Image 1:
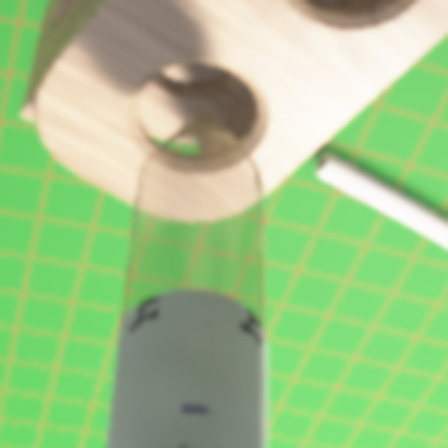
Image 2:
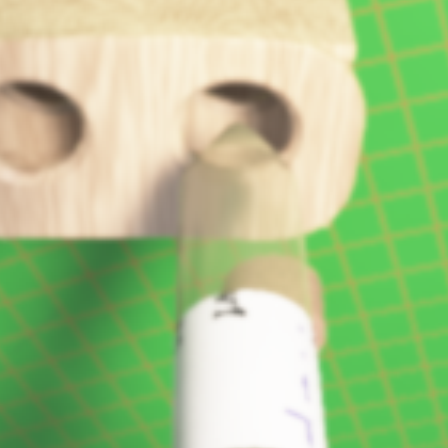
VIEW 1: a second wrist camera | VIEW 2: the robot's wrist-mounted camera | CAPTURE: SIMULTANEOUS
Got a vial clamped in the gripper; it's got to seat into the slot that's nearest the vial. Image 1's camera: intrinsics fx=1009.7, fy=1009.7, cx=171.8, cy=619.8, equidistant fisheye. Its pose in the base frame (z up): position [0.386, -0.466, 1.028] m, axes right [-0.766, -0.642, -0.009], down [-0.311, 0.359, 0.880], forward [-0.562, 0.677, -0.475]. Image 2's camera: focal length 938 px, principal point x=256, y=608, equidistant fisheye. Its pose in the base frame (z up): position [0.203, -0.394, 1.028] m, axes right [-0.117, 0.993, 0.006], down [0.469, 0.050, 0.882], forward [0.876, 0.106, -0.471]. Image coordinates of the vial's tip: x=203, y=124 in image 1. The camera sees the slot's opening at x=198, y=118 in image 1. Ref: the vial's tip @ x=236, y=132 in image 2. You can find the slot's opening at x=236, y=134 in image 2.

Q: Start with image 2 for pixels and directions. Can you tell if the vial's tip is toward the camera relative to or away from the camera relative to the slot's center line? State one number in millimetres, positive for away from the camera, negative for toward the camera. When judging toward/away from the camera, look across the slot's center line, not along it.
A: -1.1

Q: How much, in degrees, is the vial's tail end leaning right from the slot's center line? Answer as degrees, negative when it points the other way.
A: 2

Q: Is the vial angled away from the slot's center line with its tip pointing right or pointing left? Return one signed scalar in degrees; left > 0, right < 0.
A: 2

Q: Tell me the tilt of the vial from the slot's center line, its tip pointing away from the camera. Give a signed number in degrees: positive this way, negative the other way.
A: -2

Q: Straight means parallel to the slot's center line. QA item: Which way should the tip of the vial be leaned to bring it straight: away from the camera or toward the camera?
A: The tip should be leaned 2° away from the camera.

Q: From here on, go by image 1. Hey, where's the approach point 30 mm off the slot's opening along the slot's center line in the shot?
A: x=200, y=212

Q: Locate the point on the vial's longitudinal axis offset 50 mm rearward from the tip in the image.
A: x=194, y=298

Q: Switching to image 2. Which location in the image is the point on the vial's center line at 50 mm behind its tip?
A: x=242, y=299

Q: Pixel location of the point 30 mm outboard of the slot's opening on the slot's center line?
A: x=235, y=221

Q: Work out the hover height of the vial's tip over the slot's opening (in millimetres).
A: 1.2 mm

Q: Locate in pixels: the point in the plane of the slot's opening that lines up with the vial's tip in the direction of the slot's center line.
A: x=236, y=129

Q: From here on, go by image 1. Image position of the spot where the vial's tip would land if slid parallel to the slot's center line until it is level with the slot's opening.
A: x=203, y=121

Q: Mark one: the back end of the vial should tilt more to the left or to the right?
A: right

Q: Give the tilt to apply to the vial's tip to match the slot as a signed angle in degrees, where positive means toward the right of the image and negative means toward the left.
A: -2°
